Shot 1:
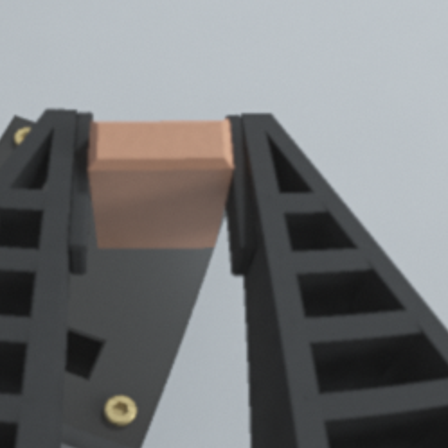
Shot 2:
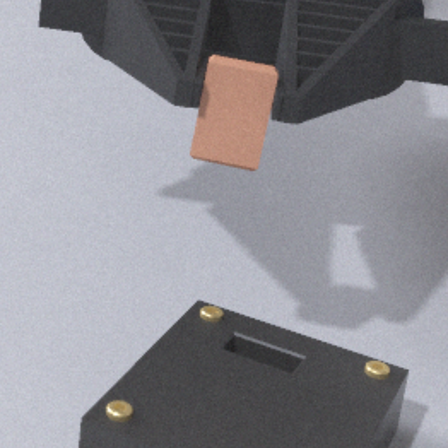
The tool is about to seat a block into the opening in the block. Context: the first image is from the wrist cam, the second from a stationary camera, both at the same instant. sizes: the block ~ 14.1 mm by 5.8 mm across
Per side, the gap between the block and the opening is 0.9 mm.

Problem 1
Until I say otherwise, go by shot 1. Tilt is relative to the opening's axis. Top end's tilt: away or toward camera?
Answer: toward
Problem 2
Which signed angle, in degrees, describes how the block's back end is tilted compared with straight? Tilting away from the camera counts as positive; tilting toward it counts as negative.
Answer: -6°
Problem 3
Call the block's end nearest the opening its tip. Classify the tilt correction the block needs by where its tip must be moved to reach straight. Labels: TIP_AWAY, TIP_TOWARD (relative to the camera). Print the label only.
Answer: TIP_TOWARD
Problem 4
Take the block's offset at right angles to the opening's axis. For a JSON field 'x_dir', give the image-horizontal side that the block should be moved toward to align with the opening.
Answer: left
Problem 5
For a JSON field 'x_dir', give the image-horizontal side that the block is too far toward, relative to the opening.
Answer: right
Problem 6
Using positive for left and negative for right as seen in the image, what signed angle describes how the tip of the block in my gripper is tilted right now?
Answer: -4°
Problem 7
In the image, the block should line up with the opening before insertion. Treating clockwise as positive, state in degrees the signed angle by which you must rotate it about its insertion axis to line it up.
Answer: +19°
